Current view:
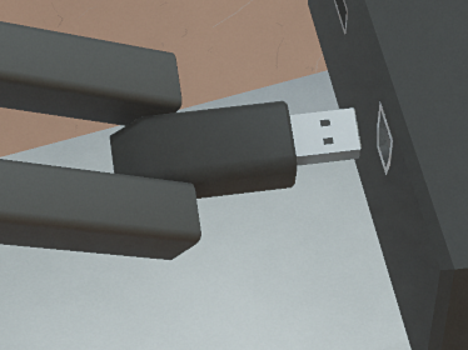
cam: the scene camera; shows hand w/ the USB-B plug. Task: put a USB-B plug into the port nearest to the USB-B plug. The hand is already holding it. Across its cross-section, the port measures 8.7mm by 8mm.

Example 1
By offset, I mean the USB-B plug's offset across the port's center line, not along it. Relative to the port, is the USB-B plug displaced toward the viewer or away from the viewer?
Toward the viewer

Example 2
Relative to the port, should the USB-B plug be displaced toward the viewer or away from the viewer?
Away from the viewer

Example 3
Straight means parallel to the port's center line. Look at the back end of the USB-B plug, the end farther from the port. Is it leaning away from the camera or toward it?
Away

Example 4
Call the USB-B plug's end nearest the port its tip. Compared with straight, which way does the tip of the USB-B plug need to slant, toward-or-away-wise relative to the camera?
Away from the camera

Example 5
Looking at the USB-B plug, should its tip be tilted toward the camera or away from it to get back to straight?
away

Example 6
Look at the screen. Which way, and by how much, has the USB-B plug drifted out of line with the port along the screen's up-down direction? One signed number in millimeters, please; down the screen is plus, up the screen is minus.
-1.3 mm

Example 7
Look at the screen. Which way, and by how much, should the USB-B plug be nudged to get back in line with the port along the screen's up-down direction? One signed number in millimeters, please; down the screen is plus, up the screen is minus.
+1.3 mm
